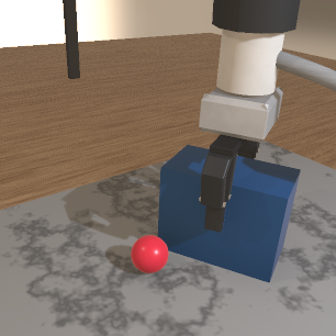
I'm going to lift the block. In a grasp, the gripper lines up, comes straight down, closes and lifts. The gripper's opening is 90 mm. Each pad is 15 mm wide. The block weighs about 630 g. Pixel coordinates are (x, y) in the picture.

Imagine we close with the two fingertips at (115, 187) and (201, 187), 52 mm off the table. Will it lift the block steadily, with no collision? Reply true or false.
false
